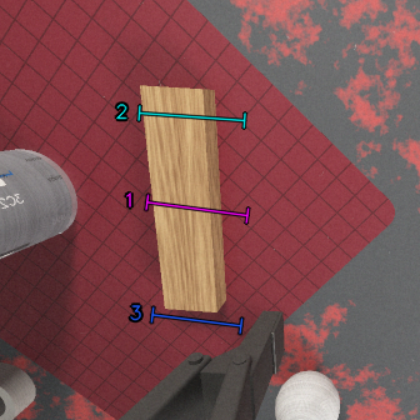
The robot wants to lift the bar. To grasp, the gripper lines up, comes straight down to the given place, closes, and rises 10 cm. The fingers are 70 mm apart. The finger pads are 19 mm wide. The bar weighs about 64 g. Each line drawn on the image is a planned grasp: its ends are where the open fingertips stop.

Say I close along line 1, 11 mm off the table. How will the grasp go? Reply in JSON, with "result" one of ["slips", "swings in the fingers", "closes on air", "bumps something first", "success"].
{"result": "success"}
